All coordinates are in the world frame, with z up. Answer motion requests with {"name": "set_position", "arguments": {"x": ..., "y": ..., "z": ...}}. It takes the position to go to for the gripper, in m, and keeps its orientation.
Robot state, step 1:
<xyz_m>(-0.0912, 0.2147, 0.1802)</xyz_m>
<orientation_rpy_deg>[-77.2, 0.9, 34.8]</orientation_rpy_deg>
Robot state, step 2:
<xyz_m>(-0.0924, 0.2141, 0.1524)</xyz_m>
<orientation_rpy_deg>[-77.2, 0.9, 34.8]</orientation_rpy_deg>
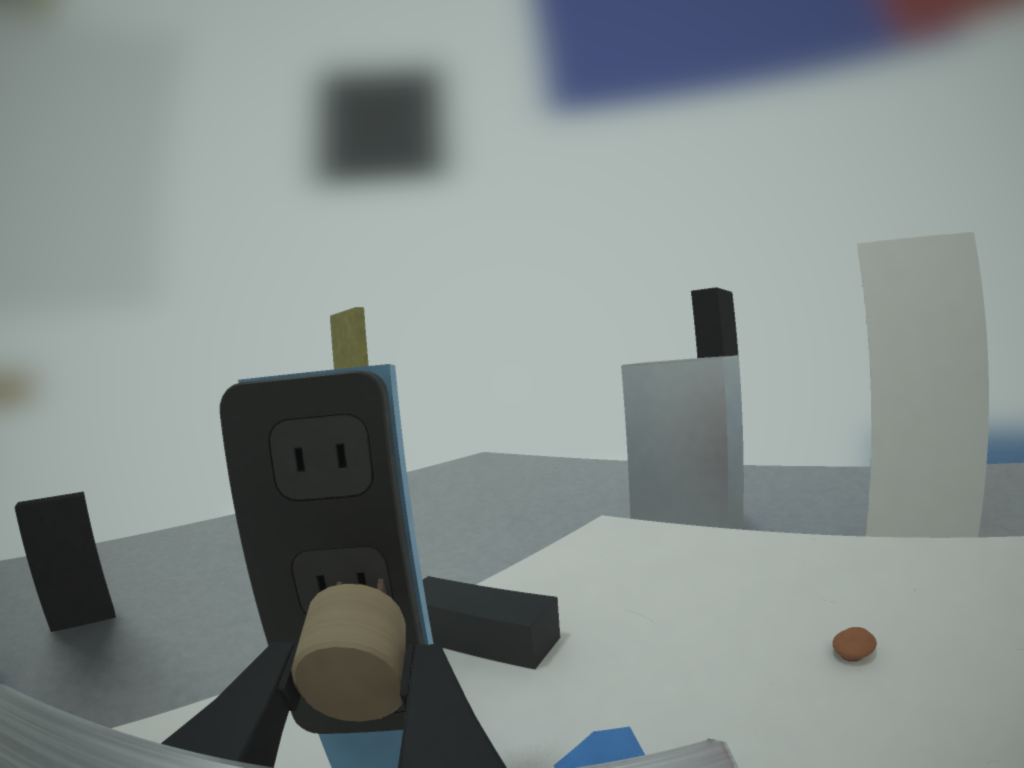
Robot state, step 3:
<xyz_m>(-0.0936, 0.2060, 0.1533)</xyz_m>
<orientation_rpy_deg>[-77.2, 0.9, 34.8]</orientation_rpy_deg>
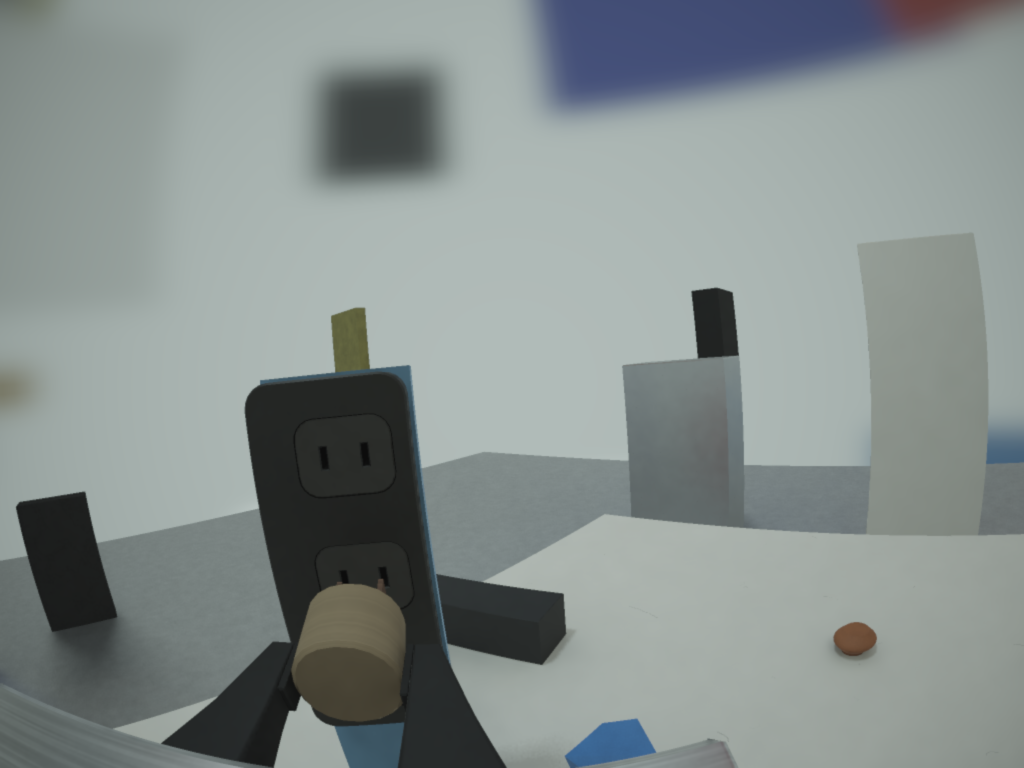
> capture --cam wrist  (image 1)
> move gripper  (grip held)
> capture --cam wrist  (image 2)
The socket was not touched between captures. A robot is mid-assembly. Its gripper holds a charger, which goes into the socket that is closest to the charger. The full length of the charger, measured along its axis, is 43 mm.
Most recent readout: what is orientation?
[-77.2, 0.9, 34.8]

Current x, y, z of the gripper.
(-0.0936, 0.2060, 0.1533)
